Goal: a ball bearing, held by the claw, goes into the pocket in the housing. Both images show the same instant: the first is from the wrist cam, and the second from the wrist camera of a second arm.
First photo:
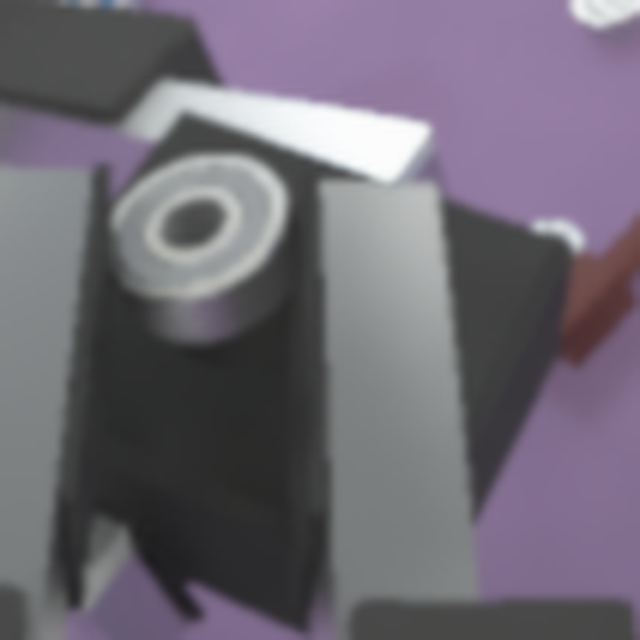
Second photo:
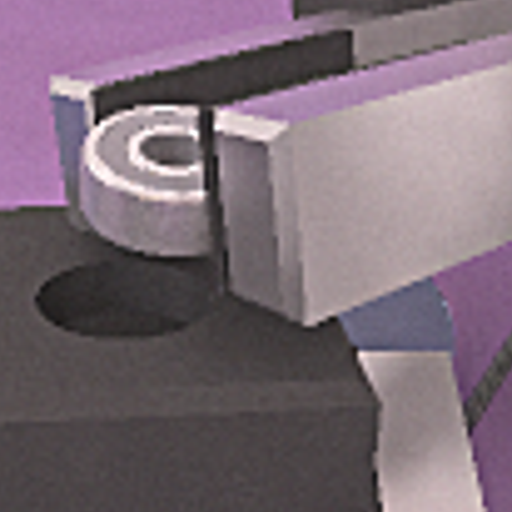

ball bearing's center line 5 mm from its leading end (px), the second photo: [172, 162]
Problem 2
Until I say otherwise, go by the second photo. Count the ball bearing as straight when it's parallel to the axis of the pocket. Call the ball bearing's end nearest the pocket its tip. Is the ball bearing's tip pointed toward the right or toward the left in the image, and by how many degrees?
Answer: Toward the left, 3°
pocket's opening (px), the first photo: [244, 294]
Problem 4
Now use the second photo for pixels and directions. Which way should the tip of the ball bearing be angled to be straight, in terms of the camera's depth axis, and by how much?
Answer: Toward the camera, 12°
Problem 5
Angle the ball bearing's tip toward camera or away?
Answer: toward
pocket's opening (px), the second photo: [123, 297]
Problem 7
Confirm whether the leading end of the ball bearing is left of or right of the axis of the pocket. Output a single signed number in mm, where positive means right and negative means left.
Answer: 4.9
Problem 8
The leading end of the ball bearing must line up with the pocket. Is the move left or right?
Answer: left
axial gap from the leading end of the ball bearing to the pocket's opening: 10.6 mm
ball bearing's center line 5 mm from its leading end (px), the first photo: [197, 233]
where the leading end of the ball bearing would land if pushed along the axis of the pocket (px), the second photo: [168, 294]
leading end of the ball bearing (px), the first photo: [213, 267]
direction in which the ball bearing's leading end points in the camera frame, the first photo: [0.31, 0.72, 0.63]
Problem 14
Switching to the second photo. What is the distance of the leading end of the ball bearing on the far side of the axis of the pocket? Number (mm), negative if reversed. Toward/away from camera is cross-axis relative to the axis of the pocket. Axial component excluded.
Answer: 0.7
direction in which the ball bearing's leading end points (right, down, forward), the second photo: [-0.04, 0.78, 0.62]
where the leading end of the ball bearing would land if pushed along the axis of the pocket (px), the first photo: [223, 329]
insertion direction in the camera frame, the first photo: [0.11, 0.69, 0.71]
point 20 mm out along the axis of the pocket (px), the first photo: [226, 169]
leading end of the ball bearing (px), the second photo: [169, 203]
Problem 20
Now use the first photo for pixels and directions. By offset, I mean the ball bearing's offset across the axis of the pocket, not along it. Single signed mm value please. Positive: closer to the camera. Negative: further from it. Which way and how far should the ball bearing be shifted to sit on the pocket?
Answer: -4.1
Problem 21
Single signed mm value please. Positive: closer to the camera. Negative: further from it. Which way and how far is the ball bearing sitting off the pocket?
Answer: 4.1
